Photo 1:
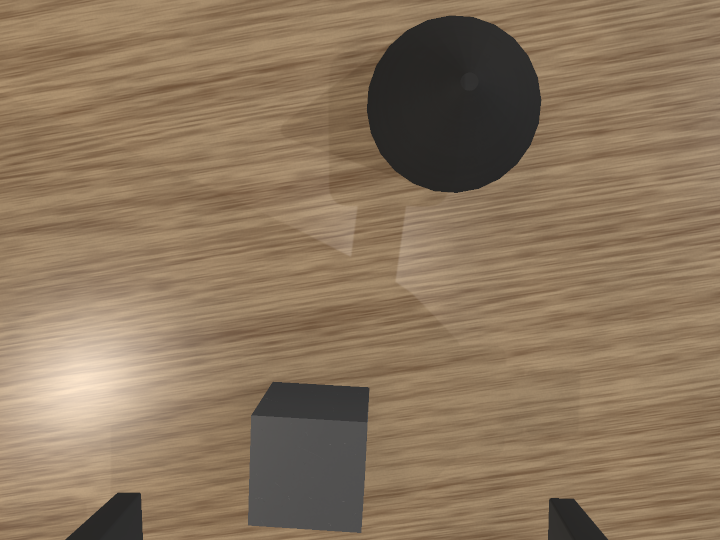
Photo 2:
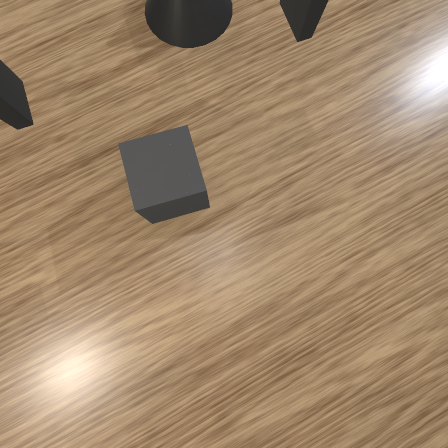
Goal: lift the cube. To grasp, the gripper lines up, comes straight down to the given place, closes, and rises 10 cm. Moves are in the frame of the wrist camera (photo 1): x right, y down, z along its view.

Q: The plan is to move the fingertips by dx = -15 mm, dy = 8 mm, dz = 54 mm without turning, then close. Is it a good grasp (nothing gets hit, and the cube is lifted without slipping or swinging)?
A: No.

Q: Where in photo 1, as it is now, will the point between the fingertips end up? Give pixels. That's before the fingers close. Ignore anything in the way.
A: [304, 484]

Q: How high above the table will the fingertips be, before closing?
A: 49 mm

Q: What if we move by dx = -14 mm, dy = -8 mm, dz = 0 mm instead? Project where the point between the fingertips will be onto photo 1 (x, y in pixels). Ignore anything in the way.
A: [284, 500]
